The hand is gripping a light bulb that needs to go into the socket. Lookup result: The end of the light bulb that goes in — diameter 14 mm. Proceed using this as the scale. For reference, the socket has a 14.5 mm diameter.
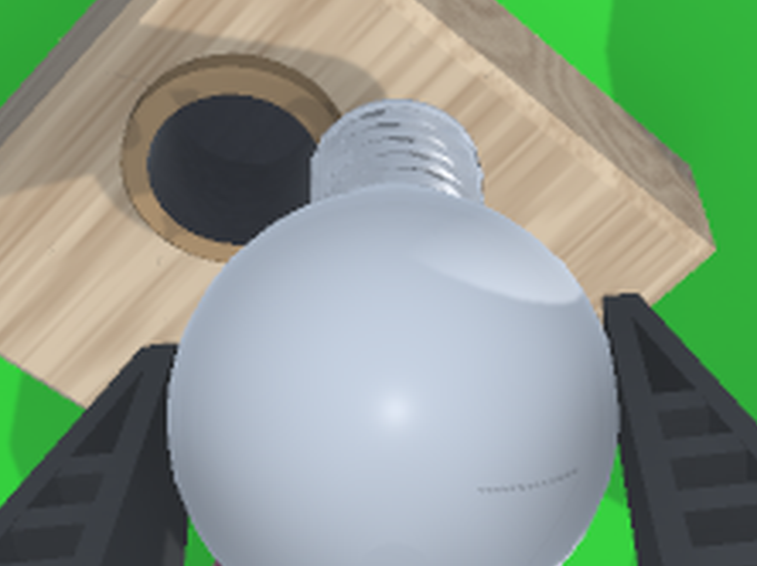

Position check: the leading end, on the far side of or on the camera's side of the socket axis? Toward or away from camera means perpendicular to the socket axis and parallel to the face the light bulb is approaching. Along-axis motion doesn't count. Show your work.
Leading end at (397, 169), socket at (235, 171)
Gap along the axis ≈ 2.4 mm
Pushed straight in, it lands at (397, 154)
Its miss has a component of 32.5 px towards the camera
Scale that way ≈ 10.45 px/mm
Offset = 32.5 / 10.45 = 3.1 mm
Answer: Camera's side
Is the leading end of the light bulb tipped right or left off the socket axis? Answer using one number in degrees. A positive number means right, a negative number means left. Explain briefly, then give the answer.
Leading end at (397, 169)
30 mm back along its center line: (395, 399)
If it were straight, that would be at (395, 399)
The difference has a component of 0.0 px right
At about 15.35 px/mm, that's 0.0 / 15.35 = 0.0 mm
Its rear end leans asin(0.0 / 30) = 0° that way
Answer: 0
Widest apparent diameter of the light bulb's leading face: 165 px
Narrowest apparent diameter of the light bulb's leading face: 141 px
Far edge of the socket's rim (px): (230, 244)
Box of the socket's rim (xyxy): [147, 94, 323, 244]
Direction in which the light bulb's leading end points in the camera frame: [-0.06, -0.50, 0.86]
